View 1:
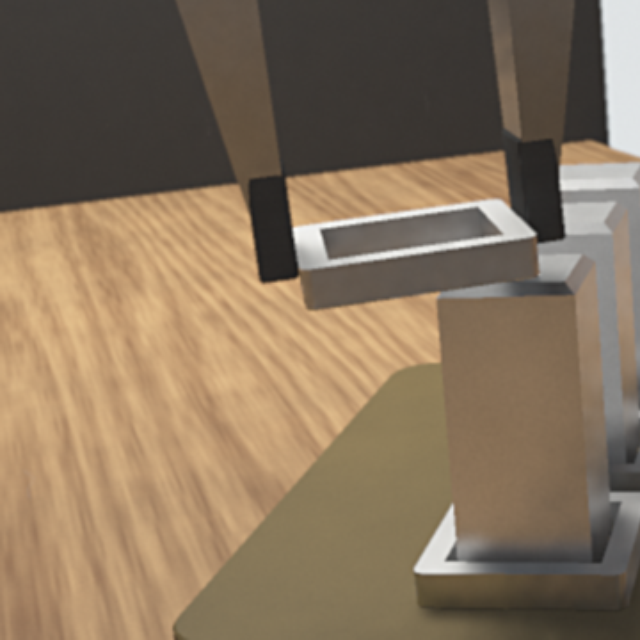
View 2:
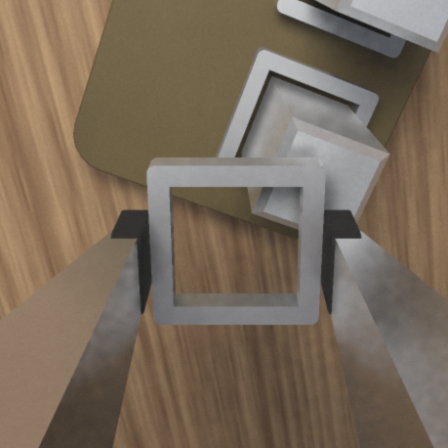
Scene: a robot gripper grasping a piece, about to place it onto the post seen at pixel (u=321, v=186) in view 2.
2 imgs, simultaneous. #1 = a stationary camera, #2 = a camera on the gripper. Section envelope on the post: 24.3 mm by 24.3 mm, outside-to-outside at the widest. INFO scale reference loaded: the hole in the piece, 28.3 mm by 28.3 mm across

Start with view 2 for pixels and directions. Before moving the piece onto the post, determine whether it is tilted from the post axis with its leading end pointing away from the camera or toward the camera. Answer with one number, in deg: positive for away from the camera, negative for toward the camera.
1
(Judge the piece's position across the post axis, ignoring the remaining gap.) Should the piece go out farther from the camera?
No
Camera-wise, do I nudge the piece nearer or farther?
nearer
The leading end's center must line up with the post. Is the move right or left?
Right
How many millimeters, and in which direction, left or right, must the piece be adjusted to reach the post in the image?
22 mm, right
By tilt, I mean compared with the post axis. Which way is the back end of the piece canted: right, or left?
It's canted left.
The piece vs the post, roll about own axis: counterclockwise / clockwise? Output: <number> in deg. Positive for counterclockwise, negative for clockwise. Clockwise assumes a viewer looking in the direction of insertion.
21
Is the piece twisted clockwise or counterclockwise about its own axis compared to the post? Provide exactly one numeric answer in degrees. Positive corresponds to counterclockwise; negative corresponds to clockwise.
21
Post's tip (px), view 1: (517, 268)
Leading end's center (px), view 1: (412, 270)
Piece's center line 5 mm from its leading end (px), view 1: (409, 241)
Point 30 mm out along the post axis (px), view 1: (505, 101)
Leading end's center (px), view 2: (236, 237)
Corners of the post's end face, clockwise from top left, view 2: (297, 130), (380, 161), (343, 239), (263, 211)
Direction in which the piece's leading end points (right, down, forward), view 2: [0.00, -0.37, 0.93]
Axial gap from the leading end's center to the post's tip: 4 mm
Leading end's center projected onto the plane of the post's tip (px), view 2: (235, 230)
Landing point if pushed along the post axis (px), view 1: (414, 294)
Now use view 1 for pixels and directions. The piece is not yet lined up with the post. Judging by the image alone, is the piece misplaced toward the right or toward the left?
Toward the left
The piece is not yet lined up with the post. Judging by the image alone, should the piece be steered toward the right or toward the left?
Toward the right
